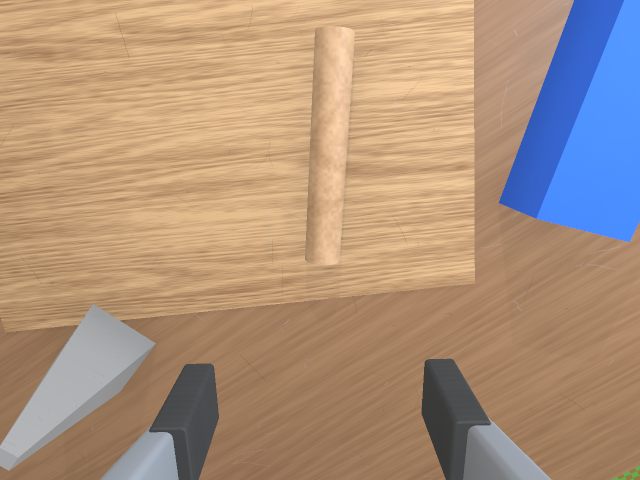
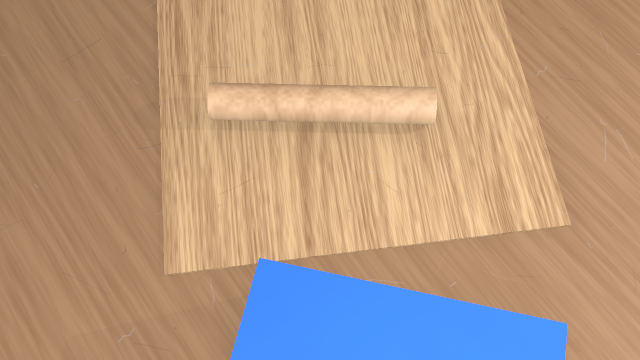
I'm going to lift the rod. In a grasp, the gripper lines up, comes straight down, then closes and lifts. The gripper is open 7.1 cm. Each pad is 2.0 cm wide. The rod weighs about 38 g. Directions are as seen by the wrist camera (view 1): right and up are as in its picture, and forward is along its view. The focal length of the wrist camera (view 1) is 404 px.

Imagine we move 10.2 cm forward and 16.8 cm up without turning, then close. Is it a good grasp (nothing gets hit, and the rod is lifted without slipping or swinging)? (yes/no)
yes

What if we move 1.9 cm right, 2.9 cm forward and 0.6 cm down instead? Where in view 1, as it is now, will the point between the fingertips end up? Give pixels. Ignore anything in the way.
(366, 379)
